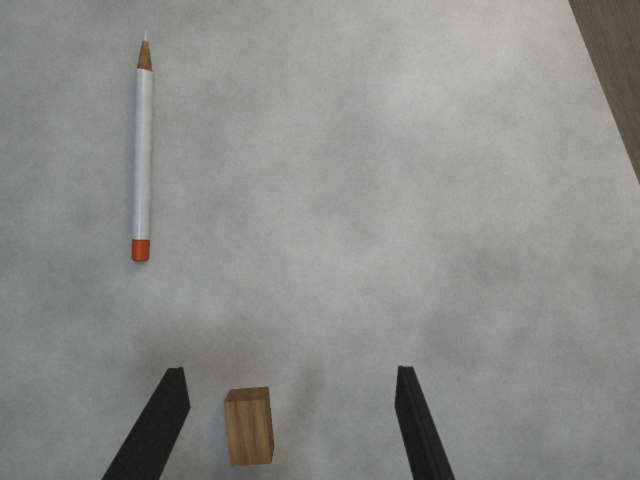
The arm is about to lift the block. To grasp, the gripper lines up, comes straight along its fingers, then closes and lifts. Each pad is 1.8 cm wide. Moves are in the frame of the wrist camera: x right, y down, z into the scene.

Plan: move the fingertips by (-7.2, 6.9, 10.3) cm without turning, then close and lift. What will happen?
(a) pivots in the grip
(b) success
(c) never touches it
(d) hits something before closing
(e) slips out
d
